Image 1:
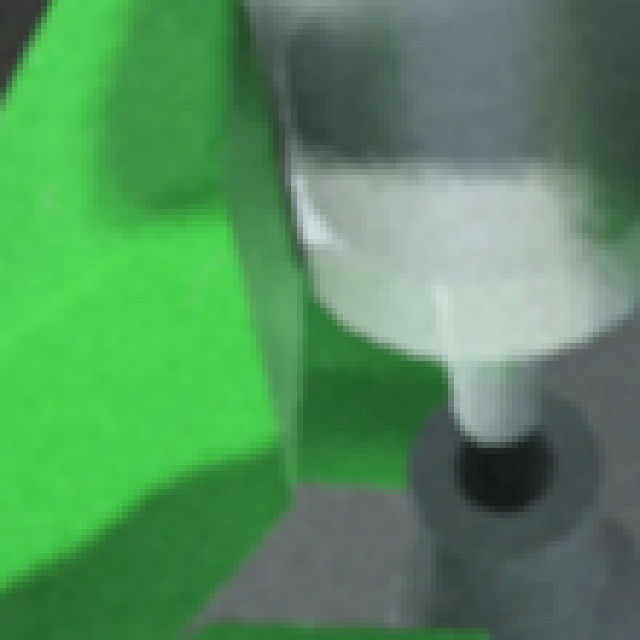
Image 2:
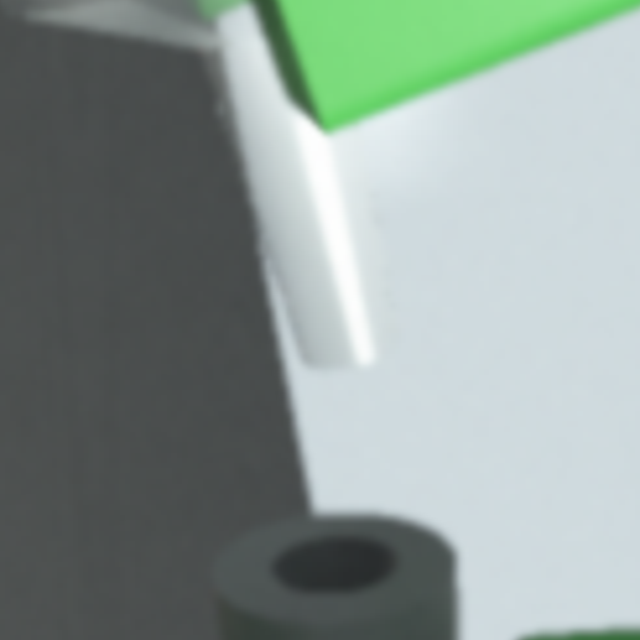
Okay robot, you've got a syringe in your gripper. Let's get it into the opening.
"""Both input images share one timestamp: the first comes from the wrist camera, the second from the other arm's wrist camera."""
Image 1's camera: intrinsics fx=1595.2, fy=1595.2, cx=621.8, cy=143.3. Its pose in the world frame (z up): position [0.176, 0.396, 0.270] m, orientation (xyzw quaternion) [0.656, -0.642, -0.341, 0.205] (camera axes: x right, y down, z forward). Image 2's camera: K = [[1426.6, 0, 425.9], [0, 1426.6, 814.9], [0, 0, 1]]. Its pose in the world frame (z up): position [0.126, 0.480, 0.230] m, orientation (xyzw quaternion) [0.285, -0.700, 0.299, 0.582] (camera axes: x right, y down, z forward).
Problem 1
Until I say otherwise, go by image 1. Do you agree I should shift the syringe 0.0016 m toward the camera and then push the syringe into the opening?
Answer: No. That move goes the wrong way. Swing the syringe's back end 2 degrees left and 10 degrees toward the camera, pivoting on its leading end. Shift the syringe 0.0016 m away from the camera. Then slide it straight in.
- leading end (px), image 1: (498, 410)
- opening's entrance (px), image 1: (505, 466)
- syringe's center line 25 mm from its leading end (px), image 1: (479, 79)
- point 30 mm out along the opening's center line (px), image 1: (470, 192)
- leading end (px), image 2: (350, 350)
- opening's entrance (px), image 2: (335, 563)
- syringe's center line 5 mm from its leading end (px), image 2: (322, 239)
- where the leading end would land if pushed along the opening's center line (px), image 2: (365, 558)
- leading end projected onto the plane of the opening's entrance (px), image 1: (508, 489)
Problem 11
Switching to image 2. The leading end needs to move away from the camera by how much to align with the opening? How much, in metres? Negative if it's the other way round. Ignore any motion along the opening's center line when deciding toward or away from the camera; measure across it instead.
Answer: -0.0003
